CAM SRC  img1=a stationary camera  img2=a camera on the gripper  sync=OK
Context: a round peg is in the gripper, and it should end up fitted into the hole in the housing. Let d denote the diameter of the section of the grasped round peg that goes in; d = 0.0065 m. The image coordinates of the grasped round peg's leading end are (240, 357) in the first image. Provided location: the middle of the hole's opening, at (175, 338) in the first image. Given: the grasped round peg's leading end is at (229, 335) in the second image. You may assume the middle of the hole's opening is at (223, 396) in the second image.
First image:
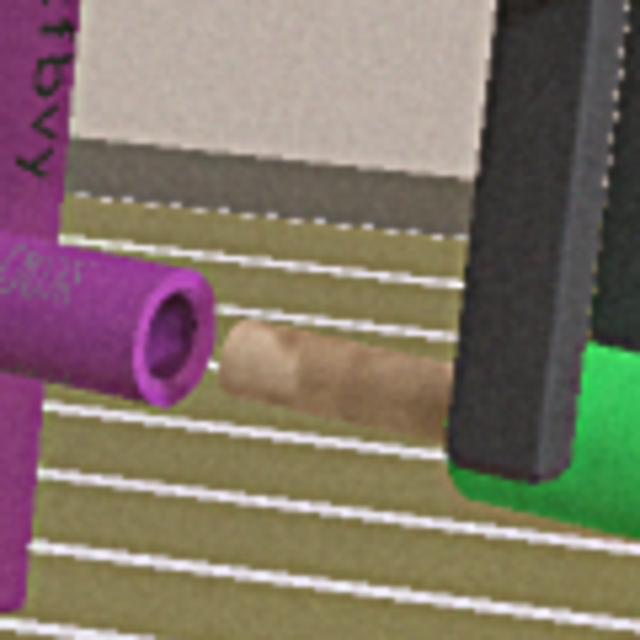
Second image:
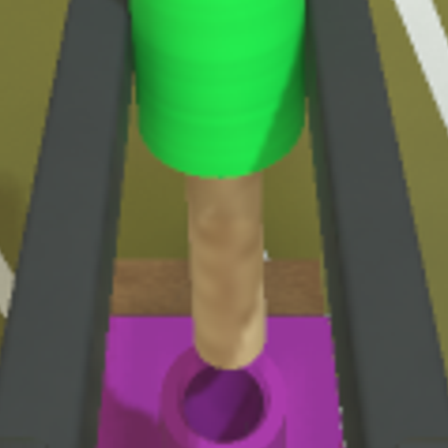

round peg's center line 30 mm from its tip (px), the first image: (556, 428)
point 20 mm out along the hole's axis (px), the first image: (376, 380)
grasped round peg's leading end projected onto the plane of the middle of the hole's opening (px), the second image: (229, 393)
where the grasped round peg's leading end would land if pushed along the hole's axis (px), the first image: (171, 343)
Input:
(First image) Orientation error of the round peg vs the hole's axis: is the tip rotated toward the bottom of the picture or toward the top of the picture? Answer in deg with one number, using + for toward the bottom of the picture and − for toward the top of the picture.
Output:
-0.8
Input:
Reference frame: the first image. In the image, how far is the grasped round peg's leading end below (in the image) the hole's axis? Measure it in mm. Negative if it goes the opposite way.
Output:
0
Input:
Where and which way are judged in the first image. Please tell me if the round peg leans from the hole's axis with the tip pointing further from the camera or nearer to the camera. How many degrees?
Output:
nearer, 2.1 degrees
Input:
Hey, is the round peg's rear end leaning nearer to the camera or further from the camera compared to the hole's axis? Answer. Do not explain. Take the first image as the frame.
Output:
further
